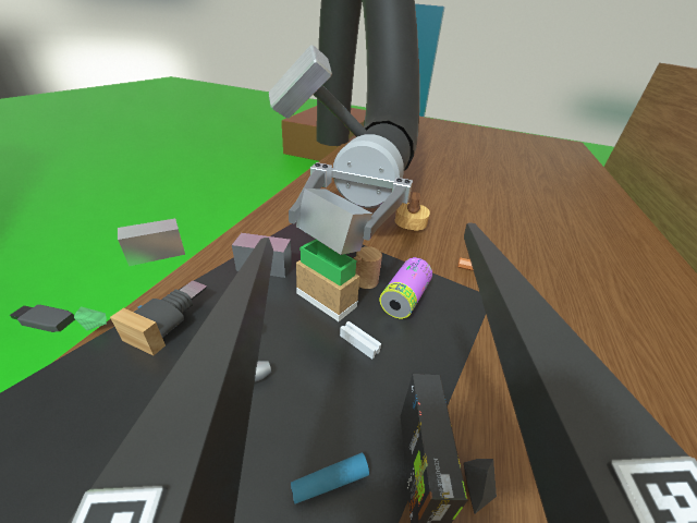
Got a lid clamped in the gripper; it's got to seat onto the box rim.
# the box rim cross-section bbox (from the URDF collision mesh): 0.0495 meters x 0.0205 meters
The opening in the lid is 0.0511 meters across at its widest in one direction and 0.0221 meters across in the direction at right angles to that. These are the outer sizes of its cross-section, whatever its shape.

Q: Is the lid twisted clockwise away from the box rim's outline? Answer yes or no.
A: Yes
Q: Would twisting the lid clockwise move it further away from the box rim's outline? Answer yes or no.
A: Yes
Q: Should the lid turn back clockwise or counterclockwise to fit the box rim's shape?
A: counterclockwise
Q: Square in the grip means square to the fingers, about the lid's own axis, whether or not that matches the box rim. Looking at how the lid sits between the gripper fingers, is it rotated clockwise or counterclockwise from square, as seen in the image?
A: Clockwise
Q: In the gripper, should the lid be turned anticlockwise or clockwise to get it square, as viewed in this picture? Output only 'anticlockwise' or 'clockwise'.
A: anticlockwise
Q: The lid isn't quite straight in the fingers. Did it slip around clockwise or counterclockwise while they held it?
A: It slipped around clockwise, 25 degrees.
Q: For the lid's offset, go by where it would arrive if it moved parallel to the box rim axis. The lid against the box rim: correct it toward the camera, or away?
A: away
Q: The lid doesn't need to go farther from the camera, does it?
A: Yes, it does.
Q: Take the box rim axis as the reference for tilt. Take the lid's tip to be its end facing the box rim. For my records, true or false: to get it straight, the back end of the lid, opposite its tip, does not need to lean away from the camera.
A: True
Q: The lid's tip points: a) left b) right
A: a
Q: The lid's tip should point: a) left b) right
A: b
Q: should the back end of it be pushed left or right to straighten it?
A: left
